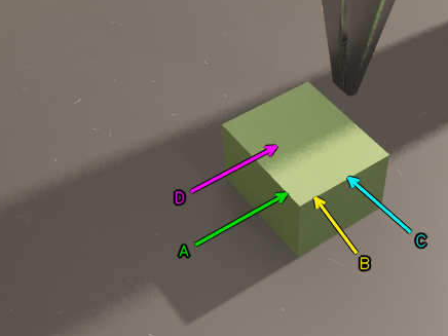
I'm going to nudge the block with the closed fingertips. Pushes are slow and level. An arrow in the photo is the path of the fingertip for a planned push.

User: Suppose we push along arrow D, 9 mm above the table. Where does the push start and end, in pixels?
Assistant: From (192, 191) to (275, 147)

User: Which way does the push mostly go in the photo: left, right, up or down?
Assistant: right

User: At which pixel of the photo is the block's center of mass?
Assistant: (303, 166)

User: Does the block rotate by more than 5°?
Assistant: Yes
